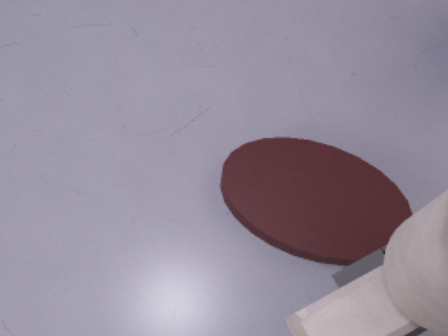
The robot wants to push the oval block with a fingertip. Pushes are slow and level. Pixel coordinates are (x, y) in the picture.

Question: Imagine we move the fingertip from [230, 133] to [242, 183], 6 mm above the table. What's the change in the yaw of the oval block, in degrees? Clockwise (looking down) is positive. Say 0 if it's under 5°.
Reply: -18
